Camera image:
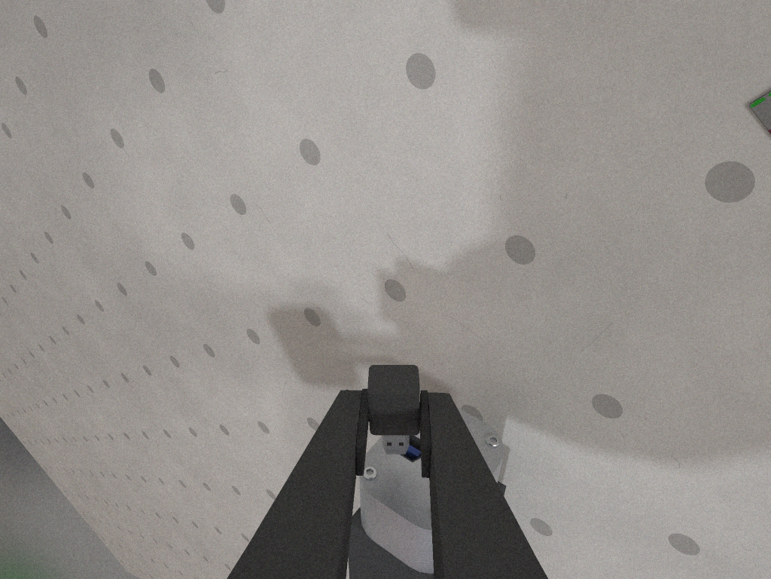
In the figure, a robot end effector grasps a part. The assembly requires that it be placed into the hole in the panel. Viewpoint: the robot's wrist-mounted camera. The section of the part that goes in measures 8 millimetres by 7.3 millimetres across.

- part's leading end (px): [395, 443]
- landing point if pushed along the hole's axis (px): [395, 465]
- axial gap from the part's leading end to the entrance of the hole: 11.1 mm

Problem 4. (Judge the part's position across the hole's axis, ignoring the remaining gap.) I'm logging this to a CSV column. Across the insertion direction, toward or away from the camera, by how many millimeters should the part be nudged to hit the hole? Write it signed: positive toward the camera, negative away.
-6.8

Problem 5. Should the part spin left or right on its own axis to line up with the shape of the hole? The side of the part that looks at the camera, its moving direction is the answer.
left

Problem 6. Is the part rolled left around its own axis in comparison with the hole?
no
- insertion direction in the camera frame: [-0.01, 0.77, 0.64]

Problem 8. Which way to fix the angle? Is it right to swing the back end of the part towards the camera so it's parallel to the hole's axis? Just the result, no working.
no
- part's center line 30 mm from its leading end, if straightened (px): [398, 376]
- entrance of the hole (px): [411, 447]

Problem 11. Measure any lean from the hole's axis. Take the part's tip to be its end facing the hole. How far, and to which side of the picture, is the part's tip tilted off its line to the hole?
2° to the right

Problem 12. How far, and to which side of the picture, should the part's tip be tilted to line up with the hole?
2° to the left
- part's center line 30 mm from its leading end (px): [393, 381]
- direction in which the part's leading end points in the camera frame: [0.04, 0.73, 0.69]
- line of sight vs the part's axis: 32 deg
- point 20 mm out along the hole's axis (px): [413, 407]
